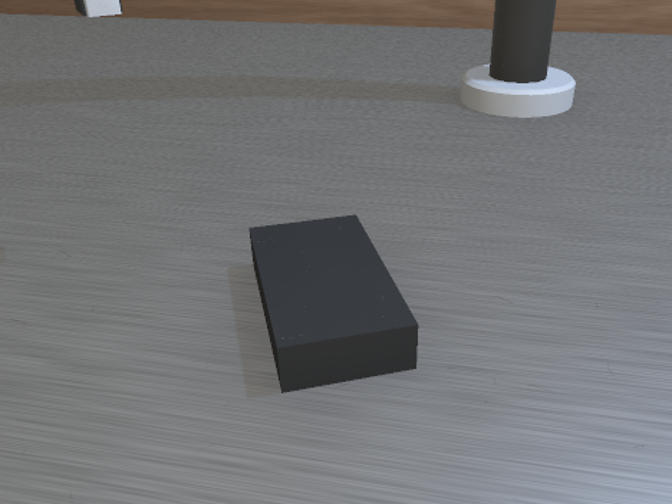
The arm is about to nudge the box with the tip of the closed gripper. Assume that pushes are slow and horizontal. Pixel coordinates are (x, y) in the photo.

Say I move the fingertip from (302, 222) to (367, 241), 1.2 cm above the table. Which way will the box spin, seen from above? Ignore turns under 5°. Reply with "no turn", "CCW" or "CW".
CW
